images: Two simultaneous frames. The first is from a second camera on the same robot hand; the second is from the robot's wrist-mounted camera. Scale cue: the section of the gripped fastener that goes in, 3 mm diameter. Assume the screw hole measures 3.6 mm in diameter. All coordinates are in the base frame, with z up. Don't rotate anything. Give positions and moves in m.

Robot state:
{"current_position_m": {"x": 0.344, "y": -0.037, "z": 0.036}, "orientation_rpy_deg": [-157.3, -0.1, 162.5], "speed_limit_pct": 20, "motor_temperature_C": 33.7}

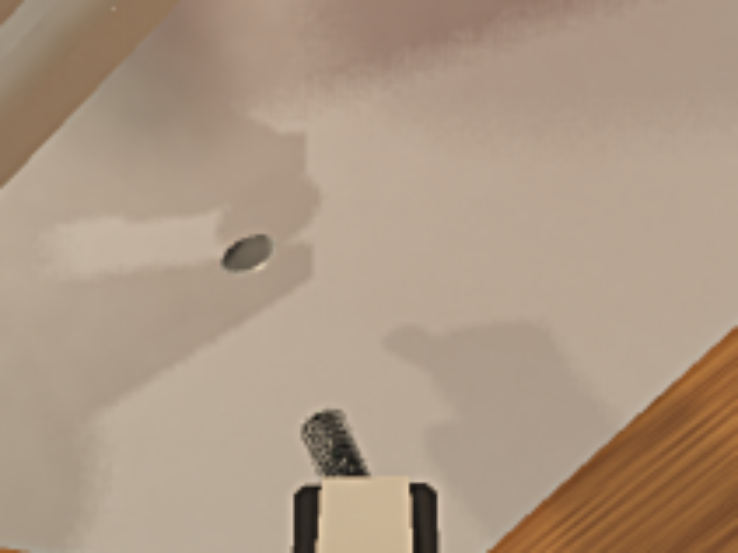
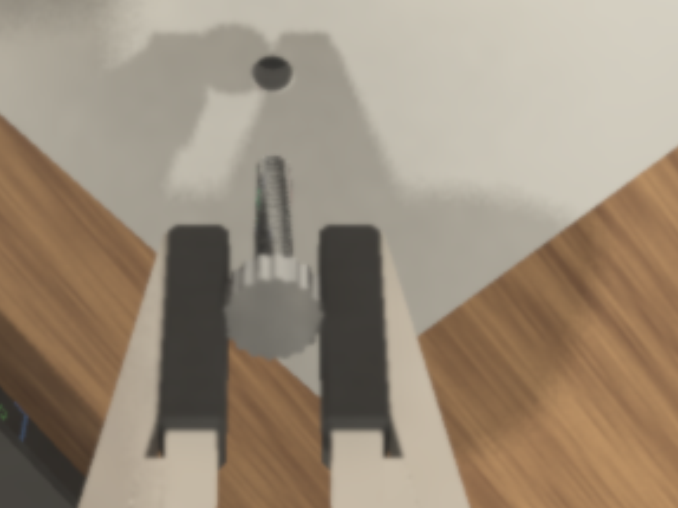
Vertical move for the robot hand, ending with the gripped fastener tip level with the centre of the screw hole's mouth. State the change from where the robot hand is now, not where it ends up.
{"x": 0.000, "y": 0.000, "z": -0.013}

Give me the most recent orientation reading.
[-157.3, -0.1, 162.5]
